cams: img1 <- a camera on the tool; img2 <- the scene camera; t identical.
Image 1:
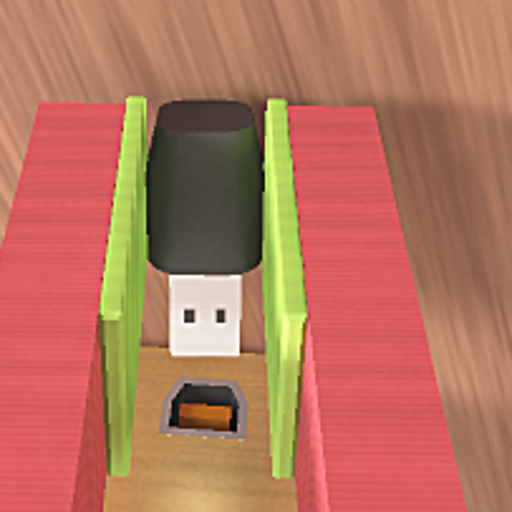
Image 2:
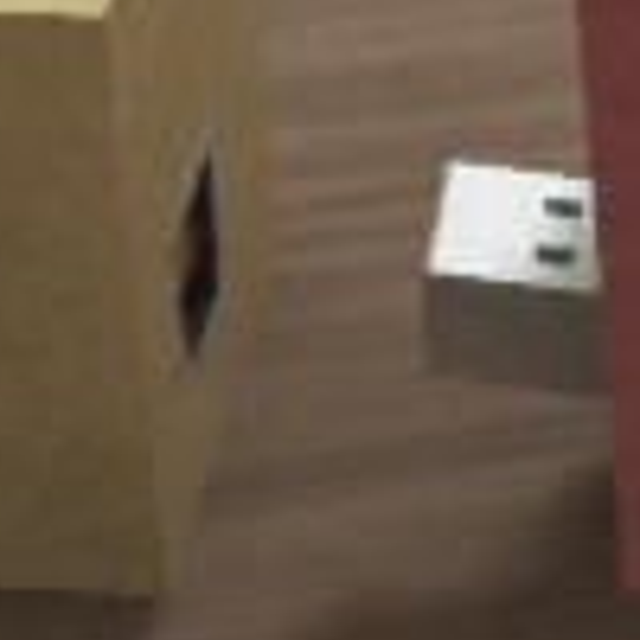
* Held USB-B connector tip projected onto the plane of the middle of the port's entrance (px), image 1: (204, 406)
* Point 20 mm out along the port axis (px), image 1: (207, 282)
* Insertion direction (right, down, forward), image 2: [-0.97, -0.02, 0.24]
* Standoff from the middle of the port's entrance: 11 mm
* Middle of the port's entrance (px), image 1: (205, 407)
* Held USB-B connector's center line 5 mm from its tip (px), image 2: (538, 290)
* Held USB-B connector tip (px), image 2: (431, 275)
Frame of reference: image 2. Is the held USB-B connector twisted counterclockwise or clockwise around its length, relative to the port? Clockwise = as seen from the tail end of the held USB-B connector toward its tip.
Counterclockwise
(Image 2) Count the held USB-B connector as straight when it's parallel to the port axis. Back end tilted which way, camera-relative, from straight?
Away from the camera.
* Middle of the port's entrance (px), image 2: (197, 266)
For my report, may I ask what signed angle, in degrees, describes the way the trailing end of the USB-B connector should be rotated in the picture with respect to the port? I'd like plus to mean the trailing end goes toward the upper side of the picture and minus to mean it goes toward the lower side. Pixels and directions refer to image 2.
+5°
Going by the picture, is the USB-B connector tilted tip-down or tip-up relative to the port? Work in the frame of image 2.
tip-up
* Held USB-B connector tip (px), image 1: (205, 339)
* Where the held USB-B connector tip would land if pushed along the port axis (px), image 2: (198, 266)
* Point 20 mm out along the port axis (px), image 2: (620, 283)
